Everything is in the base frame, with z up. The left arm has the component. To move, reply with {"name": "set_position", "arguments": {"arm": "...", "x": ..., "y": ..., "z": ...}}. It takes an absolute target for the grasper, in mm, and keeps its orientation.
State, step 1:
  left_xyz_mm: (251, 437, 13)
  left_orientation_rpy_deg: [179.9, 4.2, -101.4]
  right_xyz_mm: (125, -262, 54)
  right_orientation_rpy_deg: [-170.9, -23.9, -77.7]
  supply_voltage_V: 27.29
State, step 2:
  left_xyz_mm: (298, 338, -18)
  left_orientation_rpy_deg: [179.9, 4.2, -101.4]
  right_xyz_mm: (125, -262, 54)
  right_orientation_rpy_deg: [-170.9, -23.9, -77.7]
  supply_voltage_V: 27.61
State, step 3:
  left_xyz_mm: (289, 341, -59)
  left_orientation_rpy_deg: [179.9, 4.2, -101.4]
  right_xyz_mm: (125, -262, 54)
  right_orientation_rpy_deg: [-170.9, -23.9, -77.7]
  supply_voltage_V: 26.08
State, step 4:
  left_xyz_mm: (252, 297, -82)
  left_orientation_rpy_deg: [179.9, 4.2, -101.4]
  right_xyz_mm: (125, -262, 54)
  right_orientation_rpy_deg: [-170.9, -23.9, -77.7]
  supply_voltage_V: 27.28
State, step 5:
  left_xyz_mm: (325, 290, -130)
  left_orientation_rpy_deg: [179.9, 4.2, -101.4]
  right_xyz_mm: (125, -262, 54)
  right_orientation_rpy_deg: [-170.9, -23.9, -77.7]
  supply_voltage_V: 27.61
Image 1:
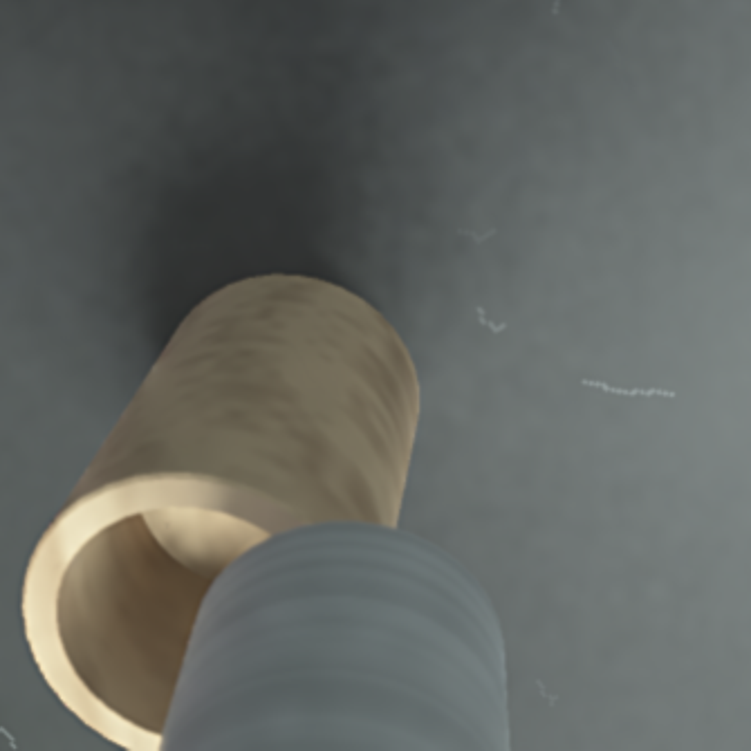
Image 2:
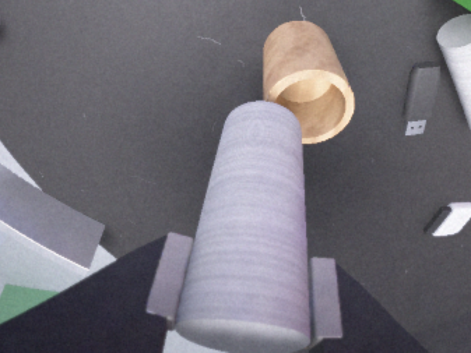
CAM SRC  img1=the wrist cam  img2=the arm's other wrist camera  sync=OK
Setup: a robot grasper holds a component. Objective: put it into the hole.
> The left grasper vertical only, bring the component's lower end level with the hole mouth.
{"name": "set_position", "arguments": {"arm": "left", "x": 325, "y": 290, "z": -140}}
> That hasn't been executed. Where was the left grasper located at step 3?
(289, 341, -59)
